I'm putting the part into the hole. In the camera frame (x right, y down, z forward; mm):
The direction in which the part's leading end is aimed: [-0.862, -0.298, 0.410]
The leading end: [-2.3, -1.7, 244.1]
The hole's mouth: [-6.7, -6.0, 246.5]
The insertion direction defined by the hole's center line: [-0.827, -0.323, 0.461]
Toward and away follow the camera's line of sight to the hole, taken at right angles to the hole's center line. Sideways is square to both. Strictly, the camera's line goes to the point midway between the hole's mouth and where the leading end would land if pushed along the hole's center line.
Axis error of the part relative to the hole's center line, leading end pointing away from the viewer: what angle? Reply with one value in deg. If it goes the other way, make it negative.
-3
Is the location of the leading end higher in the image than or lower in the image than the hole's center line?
Lower
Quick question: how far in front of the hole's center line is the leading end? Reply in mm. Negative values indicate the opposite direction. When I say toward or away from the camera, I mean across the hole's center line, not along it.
-0.5
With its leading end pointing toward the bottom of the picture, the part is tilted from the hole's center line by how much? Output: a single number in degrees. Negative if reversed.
2
